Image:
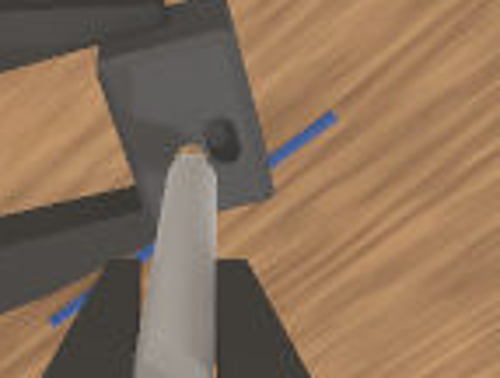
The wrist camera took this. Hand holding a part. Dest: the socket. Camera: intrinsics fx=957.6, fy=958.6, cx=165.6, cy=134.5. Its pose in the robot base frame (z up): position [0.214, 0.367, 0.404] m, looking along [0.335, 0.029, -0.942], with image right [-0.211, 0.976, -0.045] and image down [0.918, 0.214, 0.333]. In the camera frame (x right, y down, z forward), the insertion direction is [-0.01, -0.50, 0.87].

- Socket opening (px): [222, 141]
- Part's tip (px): [193, 167]
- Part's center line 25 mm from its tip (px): [188, 225]
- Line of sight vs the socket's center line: 31°
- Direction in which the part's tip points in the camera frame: [0.07, -0.43, 0.90]
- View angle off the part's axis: 28°
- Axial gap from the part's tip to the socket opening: 5.9 mm
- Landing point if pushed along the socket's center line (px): [192, 153]
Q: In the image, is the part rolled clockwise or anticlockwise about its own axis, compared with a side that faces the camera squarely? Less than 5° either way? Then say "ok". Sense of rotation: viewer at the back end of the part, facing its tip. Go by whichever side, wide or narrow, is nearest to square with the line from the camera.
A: Anticlockwise
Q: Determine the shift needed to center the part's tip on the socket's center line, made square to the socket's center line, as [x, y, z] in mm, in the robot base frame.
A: [-4.2, 5.9, 0.2]
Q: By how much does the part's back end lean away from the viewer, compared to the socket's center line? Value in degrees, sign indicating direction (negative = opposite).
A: -5
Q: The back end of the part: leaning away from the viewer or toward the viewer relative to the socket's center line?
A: Toward
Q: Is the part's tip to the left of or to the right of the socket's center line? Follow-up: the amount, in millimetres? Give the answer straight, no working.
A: 6.9 mm left
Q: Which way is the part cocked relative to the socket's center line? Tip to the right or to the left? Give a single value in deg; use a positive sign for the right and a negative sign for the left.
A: 4
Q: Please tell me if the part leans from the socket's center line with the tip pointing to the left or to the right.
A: Right
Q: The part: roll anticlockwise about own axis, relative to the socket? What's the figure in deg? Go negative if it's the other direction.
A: -3
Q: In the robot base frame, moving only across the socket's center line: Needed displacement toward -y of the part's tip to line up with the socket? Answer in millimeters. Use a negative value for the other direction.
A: -5.9
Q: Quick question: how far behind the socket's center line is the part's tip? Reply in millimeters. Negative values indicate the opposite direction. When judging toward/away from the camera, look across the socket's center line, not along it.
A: 2.2
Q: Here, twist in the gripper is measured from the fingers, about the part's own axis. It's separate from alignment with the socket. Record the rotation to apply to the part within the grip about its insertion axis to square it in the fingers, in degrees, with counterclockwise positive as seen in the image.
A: -13°
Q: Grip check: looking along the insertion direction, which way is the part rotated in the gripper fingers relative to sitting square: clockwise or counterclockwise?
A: Counterclockwise
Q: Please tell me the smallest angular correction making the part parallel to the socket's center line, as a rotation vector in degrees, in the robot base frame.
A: [-5, 3, 1]
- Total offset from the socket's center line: 7.2 mm
